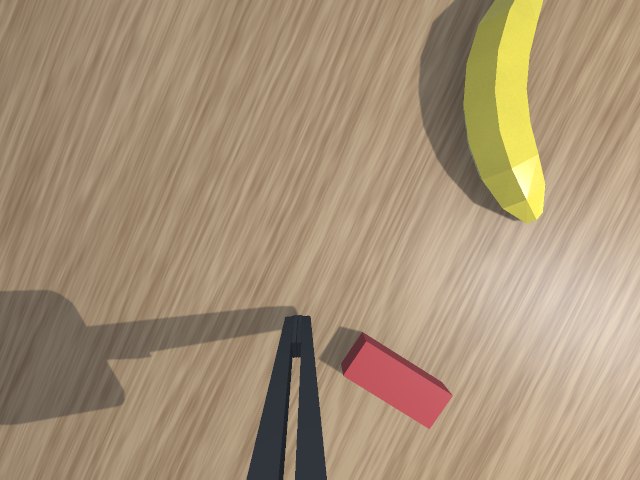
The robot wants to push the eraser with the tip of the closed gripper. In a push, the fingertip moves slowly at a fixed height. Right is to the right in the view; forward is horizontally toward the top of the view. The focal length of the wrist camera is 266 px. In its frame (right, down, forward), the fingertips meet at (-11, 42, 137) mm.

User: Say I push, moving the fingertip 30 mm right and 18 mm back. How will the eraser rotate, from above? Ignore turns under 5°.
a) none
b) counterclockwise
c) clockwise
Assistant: a

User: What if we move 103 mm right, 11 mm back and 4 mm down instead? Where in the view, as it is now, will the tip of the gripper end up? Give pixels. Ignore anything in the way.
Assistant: (491, 338)

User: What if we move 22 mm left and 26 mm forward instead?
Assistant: (254, 271)

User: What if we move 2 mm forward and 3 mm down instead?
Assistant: (298, 316)
